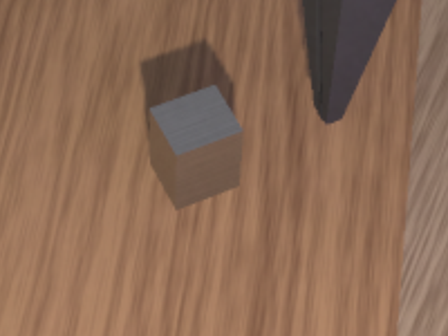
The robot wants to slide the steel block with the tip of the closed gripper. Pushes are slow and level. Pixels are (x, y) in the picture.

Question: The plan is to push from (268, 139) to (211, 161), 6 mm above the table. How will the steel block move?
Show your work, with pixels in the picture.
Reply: In the picture, it goes mostly left.
The center of mass is at (195, 148). Projected to the push's height, it's at (195, 166).
The push's line passes through the center of mass.
Pushing left, through the center of mass, slides it with almost no turn.
Answer: It slides along with almost no turn.
